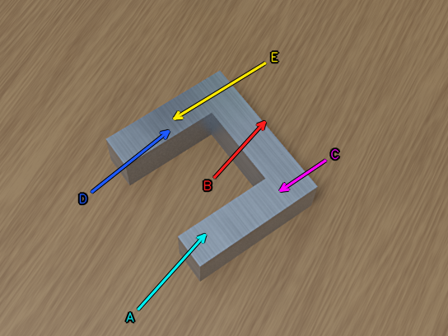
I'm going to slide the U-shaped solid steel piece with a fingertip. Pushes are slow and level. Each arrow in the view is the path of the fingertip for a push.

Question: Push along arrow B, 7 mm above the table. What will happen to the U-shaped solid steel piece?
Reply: It slides along with almost no turn.
